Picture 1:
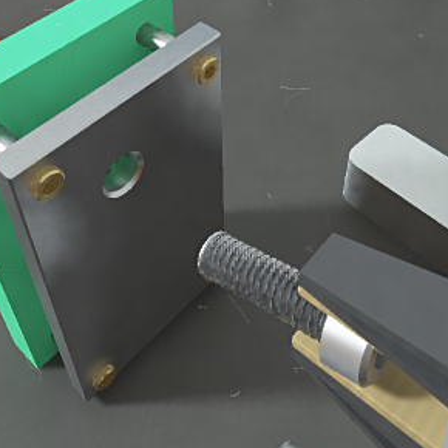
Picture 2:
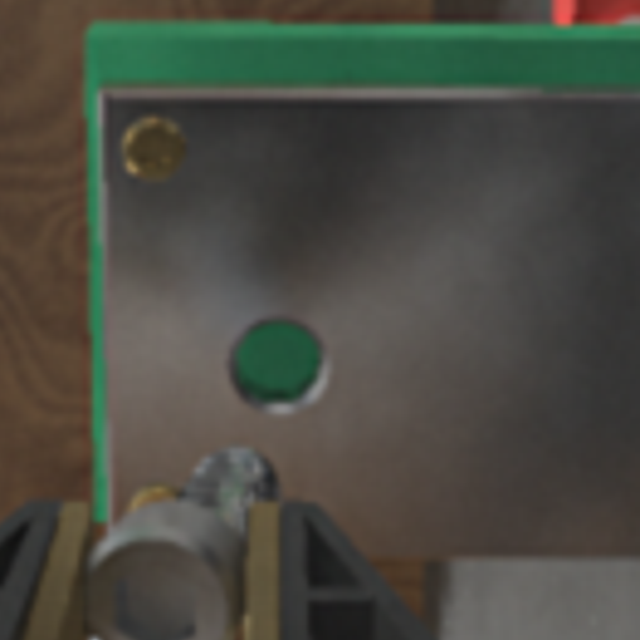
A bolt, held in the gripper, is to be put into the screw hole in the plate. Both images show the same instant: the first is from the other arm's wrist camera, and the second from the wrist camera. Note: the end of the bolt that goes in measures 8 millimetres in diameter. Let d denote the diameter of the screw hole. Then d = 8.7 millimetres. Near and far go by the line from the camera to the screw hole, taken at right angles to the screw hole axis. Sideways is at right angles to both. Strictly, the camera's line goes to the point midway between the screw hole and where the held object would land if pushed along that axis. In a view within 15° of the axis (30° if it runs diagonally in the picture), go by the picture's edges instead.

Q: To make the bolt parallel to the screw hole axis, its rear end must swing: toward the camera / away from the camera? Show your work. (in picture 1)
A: If it were straight, the bolt would be seen about 67° from end-on
It's seen about 60° from end-on
Its rear end leans 67 - 60 = 7° toward the camera, so its tip points away from the camera
Answer: away

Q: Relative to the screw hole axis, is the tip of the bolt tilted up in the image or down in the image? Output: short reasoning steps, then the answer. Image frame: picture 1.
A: Tip at (212, 252)
20 mm back along its center line: (317, 309)
If it were straight, that would be at (311, 331)
The difference has a component of 20.4 px up in the image
At about 6.97 px/mm, that's 20.4 / 6.97 = 2.9 mm
Its rear end leans asin(2.9 / 20) = 8° that way, so its tip points down in the image
Answer: down

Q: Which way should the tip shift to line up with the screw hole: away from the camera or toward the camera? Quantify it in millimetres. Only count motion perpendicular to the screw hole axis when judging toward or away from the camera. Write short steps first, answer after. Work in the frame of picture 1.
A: Picture 1: tip at (212, 252), screw hole at (123, 174)
Picture 2: tip at (238, 487), screw hole at (278, 366)
Let g be the gap along the axis, d the offset away from picture 1's camera, and s the offset downward in picture 1
s ≈ 1.1 mm
In picture 1 it looks 19.3 mm out along the axis: 0.84 g + 0.54 d = 19.3
In picture 2 it looks -3.5 mm across the axis (right is positive): 0.9 d + 0.43 s = -3.5
Solving: g = 25.8 mm, d = -4.4 mm
Answer: 4.4 mm away

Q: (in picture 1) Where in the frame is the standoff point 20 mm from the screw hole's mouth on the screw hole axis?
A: (199, 234)

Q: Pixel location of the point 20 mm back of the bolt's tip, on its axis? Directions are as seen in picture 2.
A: (188, 561)

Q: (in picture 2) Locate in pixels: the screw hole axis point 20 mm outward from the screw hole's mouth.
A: (278, 434)

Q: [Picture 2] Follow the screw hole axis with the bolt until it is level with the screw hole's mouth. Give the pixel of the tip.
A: (243, 393)

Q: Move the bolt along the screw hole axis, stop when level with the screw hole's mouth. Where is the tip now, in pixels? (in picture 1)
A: (109, 171)

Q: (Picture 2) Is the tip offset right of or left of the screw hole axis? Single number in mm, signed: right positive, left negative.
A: -3.4

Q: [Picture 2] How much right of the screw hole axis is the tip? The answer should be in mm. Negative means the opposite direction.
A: -3.4
